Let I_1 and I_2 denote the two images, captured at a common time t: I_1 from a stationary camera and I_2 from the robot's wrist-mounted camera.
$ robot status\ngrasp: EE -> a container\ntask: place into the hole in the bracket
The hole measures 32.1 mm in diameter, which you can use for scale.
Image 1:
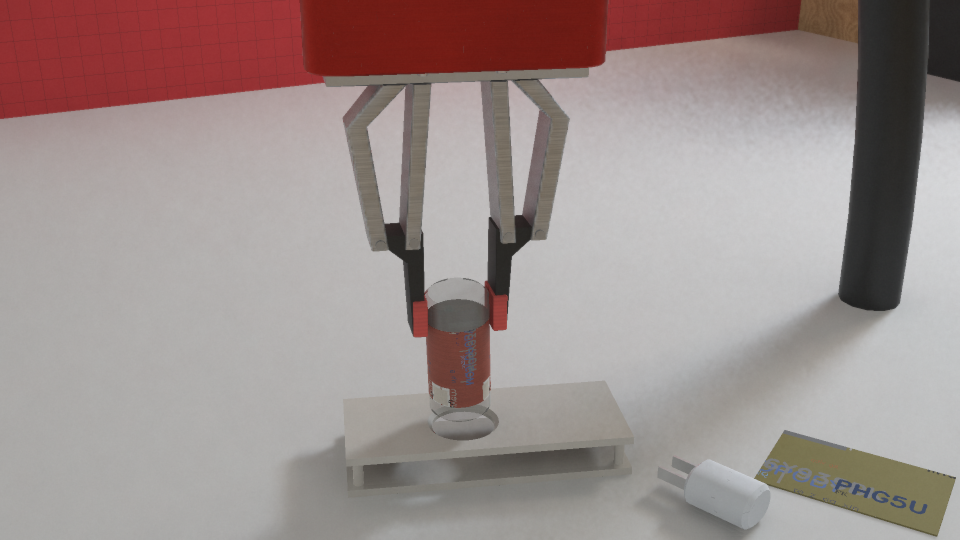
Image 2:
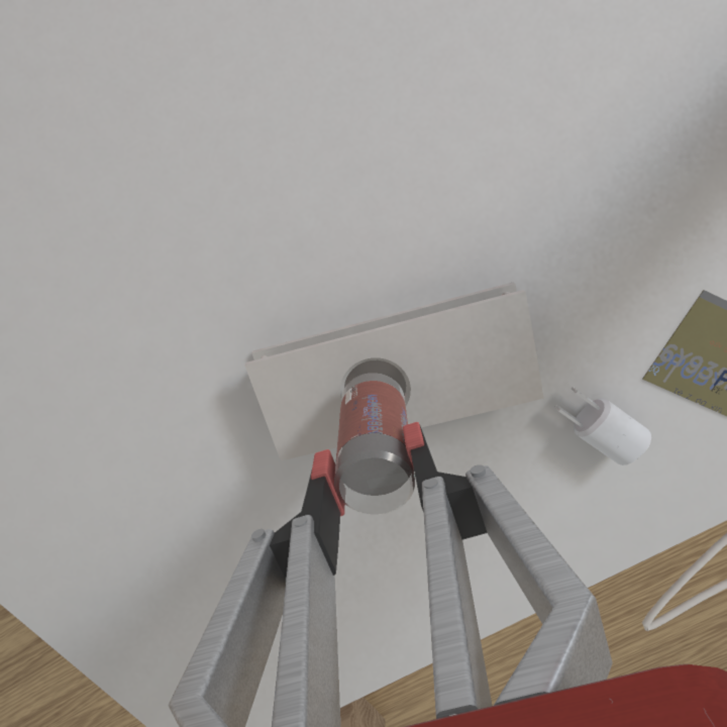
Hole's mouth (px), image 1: (463, 421)
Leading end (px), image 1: (460, 405)
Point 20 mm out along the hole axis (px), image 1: (463, 386)
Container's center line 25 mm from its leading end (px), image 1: (458, 364)
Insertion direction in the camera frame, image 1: [0.00, 0.92, 0.39]
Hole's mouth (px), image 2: (375, 390)
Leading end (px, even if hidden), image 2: (372, 398)
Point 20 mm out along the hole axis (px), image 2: (376, 408)
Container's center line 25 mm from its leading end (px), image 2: (373, 426)
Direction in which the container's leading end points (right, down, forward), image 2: [0.03, -0.43, 0.90]
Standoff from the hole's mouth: 0.0091 m
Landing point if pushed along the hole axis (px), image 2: (372, 391)
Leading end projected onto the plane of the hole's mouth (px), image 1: (460, 421)
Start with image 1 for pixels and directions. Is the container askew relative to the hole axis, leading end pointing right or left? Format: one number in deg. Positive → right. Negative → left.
1
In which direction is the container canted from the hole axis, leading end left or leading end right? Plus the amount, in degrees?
Right, 1 degree
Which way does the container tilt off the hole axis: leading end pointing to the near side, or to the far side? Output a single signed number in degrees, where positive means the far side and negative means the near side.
5
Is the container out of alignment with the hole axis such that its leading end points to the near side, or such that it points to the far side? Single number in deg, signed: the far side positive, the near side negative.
5
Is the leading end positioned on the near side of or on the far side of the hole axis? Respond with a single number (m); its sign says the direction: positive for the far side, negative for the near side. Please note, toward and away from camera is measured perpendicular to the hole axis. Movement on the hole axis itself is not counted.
0.0000
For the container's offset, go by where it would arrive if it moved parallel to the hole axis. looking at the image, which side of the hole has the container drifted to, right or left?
left
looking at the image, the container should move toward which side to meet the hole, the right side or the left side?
the right side
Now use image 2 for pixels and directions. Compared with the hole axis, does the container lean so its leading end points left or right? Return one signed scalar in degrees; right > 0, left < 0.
1
